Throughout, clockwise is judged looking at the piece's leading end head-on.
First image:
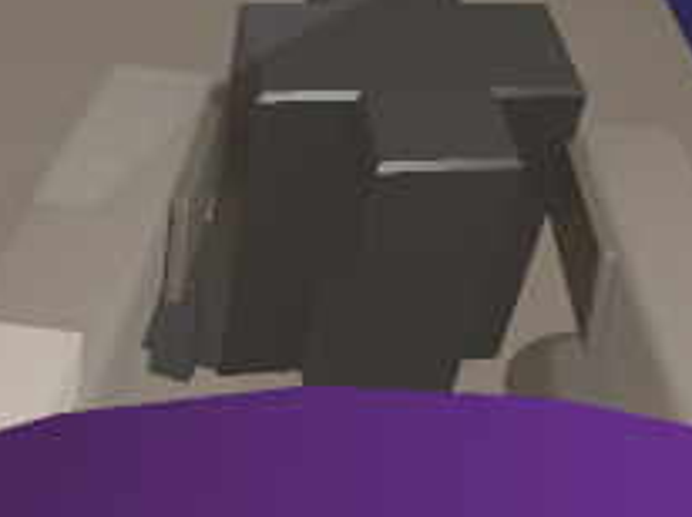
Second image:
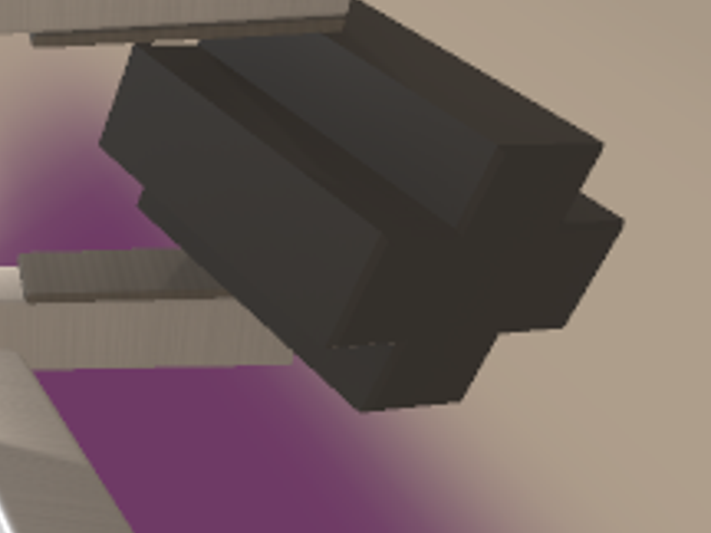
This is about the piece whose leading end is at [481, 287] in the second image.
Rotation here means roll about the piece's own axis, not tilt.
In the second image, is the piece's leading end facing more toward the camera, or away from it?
toward
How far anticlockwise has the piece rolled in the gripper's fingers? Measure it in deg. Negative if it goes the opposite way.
-15.0
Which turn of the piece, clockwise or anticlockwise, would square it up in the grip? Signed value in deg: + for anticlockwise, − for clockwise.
15.0
